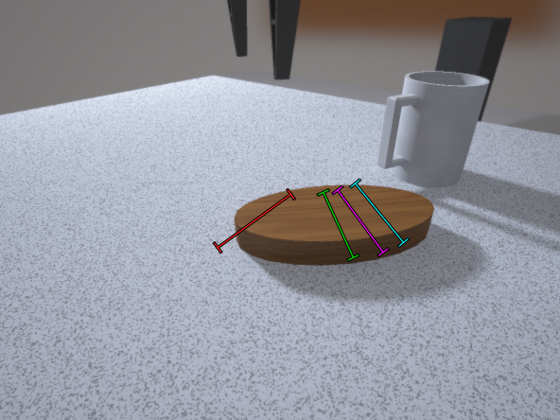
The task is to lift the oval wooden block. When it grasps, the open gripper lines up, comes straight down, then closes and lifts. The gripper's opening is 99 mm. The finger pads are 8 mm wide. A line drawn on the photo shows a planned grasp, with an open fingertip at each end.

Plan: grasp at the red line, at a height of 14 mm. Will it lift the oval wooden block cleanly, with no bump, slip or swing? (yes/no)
no
